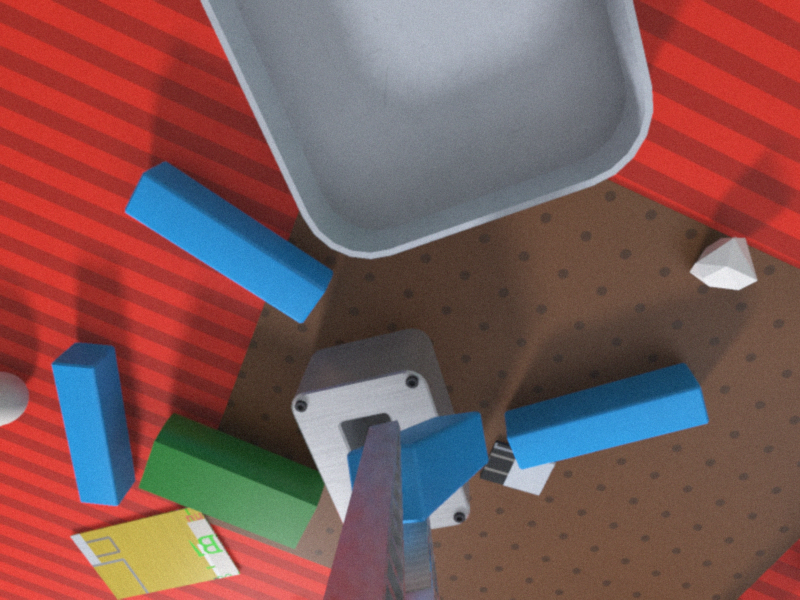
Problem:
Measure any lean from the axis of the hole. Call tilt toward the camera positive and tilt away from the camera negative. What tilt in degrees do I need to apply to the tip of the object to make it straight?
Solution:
+27°
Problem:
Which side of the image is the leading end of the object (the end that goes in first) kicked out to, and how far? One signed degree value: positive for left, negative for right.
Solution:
-17°
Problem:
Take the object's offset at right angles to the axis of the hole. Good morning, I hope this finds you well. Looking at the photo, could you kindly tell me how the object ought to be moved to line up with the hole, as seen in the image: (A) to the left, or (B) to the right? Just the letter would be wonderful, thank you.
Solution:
A
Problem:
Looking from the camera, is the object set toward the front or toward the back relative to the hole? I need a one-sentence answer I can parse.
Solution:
It is set toward the front.
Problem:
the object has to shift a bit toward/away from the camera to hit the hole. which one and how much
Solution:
away, 13.6 mm
